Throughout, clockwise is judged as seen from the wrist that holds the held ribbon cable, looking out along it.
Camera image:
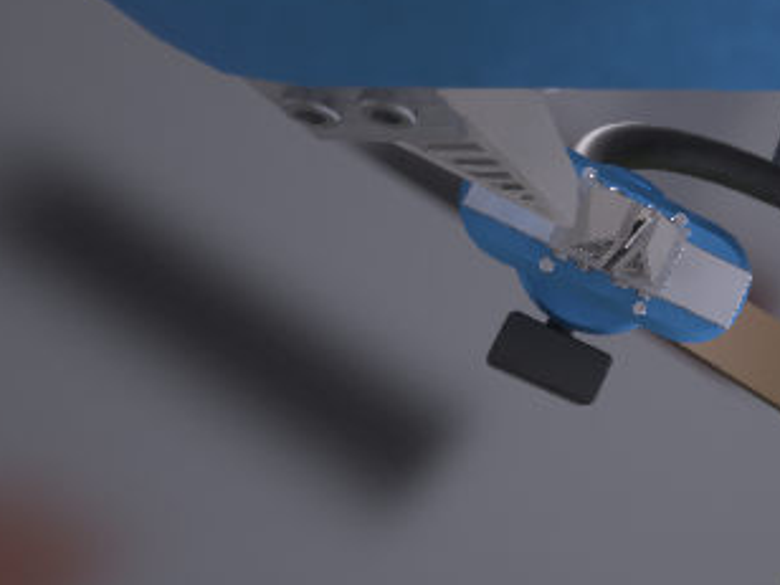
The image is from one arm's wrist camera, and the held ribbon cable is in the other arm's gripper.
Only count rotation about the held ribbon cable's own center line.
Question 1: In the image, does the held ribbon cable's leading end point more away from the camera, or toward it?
toward
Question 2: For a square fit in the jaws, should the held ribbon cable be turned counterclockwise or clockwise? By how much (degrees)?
clockwise, 15°
